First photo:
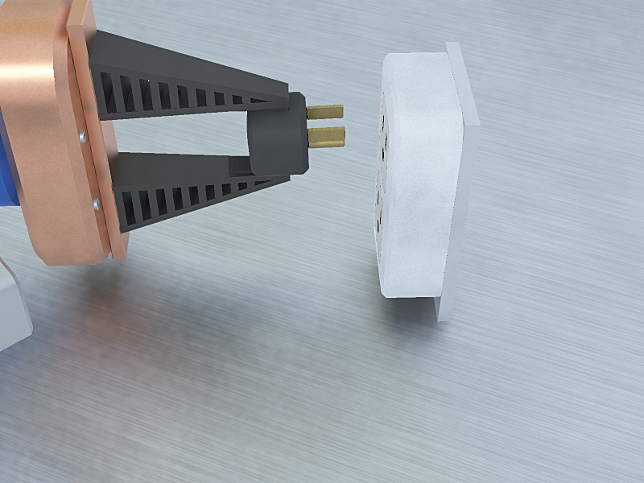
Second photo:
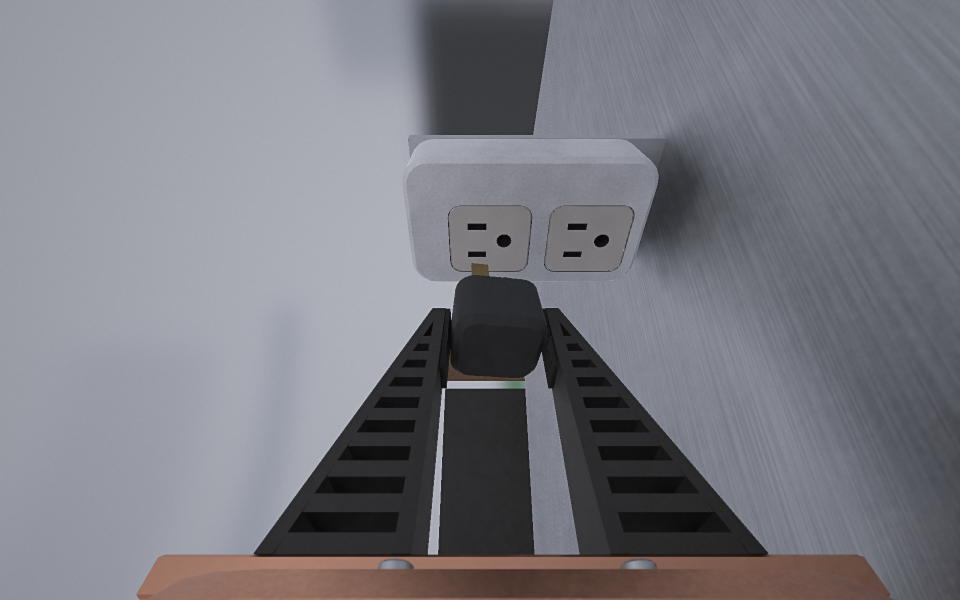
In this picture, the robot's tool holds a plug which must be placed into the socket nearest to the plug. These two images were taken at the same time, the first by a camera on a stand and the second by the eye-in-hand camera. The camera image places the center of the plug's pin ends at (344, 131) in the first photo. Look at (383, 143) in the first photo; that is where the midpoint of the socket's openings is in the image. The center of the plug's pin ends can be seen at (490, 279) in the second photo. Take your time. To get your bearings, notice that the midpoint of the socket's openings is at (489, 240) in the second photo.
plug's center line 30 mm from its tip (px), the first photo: (271, 134)

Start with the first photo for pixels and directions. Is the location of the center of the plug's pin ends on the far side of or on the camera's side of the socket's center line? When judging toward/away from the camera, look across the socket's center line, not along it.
far side

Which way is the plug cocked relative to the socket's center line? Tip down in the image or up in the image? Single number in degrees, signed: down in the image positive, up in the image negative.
-2.0

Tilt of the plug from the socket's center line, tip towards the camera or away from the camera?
towards

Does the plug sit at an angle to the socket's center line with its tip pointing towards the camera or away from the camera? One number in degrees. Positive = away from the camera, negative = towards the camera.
-1.6
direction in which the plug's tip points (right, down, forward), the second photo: [-0.04, -0.62, 0.78]
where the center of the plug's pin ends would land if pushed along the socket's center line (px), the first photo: (382, 130)
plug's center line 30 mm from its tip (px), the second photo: (496, 332)

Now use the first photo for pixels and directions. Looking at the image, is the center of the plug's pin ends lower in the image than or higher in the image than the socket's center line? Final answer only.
higher

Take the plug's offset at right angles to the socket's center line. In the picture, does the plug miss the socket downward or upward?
It misses upward in the picture.

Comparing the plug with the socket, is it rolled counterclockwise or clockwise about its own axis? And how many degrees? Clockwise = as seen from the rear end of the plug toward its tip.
clockwise, 8.2°
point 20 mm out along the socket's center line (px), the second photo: (490, 268)
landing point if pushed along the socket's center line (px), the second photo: (489, 258)
